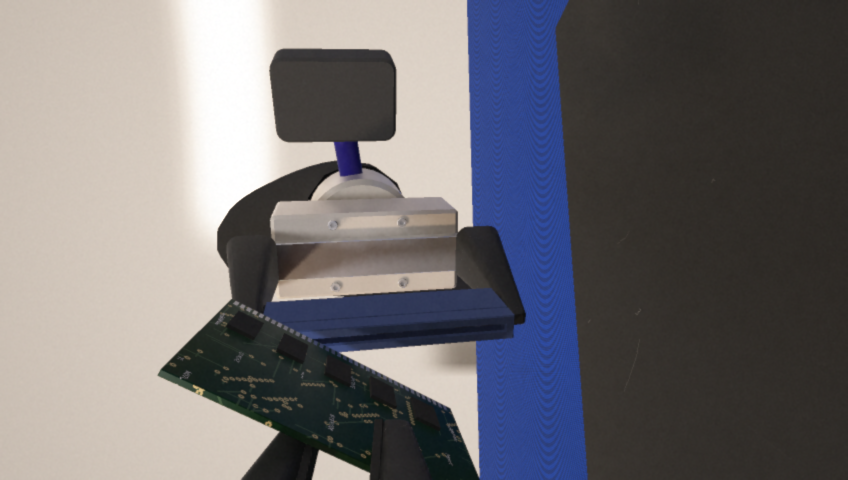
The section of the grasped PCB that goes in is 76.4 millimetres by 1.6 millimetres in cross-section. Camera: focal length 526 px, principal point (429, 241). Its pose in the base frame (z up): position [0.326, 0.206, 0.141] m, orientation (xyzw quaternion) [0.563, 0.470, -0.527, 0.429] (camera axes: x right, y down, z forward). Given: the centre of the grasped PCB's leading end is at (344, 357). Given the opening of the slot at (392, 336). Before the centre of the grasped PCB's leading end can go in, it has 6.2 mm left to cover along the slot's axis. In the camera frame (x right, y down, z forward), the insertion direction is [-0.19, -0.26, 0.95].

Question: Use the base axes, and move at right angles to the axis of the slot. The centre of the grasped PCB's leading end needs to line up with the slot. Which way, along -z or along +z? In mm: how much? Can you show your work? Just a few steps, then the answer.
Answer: Move right ≈ 16.0 mm, along [-0.19, -0.04, -0.98]
Move to the far side ≈ -0.8 mm, along [0.88, -0.45, -0.16]
z: 16.0 × -0.98 + -0.8 × -0.16 = -15.6 mm
=> -z, 15.6 mm
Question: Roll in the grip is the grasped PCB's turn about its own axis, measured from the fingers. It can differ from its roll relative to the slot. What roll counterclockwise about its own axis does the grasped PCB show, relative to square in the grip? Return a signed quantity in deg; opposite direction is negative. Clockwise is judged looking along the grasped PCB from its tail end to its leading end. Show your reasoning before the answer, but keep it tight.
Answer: Across its leading end, its midline runs from (235, 303) to (444, 407)
Square in the fingers, that would run from (221, 363) to (459, 352)
So it's rolled about 30° clockwise
=> -30
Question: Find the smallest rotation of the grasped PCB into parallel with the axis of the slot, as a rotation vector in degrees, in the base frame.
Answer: [-3, 0, -8]
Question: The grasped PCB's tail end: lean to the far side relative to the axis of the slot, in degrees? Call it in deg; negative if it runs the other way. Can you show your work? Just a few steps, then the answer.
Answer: If it were straight, the grasped PCB would be seen about 28° from end-on
It's seen about 19° from end-on
Its tail end leans 28 - 19 = 9° to the near side, so its leading end points to the far side
=> -9
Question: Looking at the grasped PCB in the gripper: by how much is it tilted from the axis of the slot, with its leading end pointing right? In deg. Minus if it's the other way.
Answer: 2
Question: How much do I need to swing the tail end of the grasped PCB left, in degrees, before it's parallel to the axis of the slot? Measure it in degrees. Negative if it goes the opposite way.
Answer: -2
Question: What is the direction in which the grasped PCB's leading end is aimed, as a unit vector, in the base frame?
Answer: [-0.31, -0.95, 0.07]
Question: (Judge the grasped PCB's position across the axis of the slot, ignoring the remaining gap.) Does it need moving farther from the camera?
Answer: No.
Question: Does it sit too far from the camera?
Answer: Yes.
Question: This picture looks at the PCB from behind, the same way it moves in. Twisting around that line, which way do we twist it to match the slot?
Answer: Counterclockwise.
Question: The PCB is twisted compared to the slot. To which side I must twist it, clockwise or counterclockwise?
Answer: Counterclockwise
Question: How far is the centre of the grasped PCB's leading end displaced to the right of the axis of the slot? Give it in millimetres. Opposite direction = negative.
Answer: -16.0
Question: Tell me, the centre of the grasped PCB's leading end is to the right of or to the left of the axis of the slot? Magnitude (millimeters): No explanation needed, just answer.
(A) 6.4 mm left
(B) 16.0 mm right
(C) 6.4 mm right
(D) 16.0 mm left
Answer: D
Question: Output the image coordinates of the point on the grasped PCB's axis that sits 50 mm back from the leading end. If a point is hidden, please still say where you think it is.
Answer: (340, 435)
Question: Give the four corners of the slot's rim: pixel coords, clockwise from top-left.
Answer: (274, 343), (501, 325), (501, 330), (274, 348)
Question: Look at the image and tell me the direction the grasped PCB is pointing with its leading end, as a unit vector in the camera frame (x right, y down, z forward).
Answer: [-0.14, -0.12, 0.98]
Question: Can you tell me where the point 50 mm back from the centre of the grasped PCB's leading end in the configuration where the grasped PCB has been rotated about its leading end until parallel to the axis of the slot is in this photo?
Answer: (352, 464)
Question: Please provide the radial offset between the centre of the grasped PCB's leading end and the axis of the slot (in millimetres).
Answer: 16.0 mm
